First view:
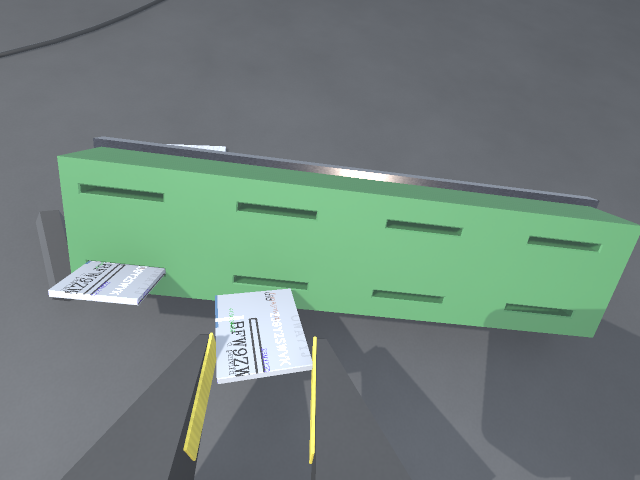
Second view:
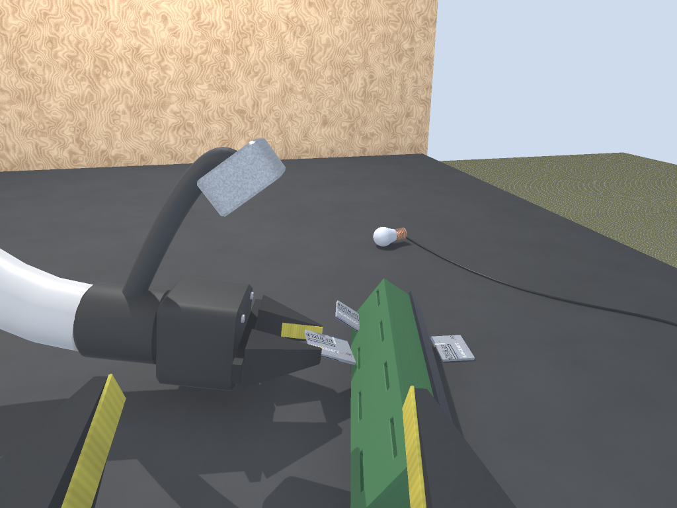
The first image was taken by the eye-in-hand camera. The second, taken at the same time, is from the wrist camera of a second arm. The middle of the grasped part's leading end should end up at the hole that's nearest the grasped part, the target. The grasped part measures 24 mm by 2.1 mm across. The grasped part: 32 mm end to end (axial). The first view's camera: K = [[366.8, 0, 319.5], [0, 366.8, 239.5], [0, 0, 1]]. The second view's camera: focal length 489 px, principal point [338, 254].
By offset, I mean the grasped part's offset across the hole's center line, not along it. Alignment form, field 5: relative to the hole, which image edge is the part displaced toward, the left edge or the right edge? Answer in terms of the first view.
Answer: Left edge
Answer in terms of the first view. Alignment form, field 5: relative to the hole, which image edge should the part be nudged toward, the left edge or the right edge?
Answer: Right edge
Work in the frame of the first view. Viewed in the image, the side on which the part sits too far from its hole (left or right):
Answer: Left
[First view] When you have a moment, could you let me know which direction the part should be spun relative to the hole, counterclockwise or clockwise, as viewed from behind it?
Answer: Clockwise
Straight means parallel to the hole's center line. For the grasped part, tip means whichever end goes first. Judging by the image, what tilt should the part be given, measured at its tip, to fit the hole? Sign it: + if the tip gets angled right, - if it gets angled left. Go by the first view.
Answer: 16°
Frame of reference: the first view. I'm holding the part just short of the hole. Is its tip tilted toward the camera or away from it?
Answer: Toward the camera.
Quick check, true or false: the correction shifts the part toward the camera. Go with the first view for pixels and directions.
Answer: True
